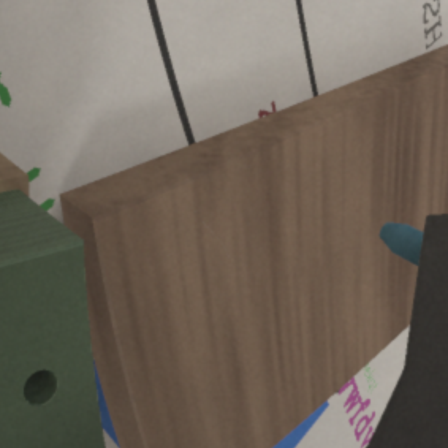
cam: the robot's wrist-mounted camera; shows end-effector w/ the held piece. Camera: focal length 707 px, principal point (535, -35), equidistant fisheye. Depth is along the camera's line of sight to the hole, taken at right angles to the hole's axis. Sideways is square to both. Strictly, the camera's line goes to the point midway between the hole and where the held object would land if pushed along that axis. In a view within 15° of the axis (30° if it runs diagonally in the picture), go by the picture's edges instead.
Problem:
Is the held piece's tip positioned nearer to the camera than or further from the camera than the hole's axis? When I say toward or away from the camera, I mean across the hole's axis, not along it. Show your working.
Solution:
Leading end at (384, 230), hole at (41, 388)
Gap along the axis ≈ 22.5 mm
Pushed straight in, it lands at (264, 180)
Its miss has a component of 88.6 px further from the camera
Scale that way ≈ 4.92 px/mm
Offset = 88.6 / 4.92 = 18.0 mm
=> Further
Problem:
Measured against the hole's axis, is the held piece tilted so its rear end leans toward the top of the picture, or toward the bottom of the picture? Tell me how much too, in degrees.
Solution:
Down, 6°
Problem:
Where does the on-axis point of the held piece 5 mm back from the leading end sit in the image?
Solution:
(414, 246)
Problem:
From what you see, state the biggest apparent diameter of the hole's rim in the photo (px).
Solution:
38 px
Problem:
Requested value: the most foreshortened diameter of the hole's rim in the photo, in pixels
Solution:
30 px
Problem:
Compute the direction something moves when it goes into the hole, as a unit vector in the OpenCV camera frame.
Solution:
[-0.92, -0.15, 0.37]
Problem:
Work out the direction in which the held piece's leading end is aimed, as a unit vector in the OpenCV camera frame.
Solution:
[-0.88, -0.28, 0.38]
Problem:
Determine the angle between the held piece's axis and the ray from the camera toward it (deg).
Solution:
65°
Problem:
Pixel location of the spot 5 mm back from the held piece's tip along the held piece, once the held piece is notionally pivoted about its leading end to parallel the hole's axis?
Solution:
(415, 241)
